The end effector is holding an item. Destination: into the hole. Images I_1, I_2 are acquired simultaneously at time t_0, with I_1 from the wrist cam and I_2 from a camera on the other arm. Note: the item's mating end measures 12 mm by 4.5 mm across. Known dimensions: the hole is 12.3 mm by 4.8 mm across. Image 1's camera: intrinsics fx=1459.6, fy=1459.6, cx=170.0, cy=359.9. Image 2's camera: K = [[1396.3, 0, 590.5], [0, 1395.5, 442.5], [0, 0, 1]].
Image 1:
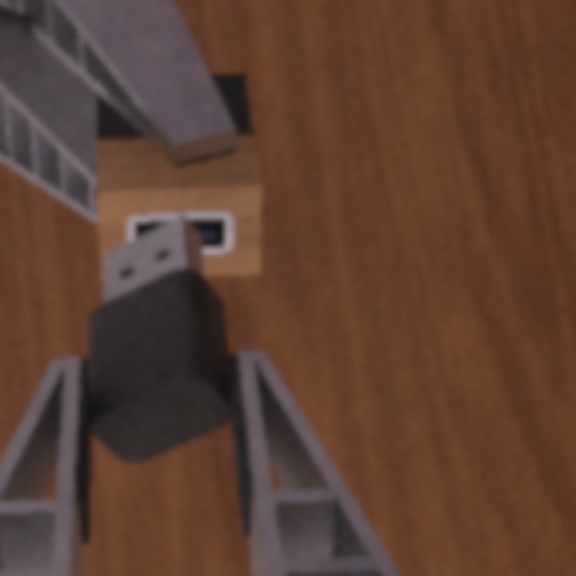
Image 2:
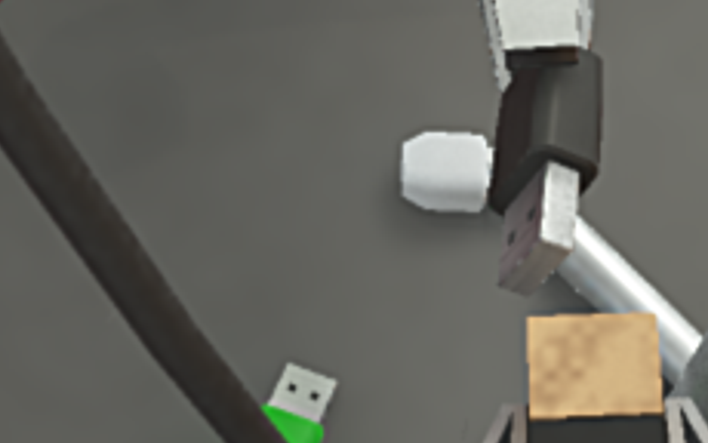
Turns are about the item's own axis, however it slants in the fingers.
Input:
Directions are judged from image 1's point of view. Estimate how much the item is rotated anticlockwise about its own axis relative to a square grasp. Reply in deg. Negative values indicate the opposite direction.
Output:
30

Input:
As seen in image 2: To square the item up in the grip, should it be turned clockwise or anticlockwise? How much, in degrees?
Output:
Anticlockwise, 30°

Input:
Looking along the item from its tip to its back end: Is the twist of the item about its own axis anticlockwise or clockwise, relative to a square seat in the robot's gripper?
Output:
Clockwise

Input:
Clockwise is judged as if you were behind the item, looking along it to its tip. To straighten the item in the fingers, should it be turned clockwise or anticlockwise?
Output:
Clockwise
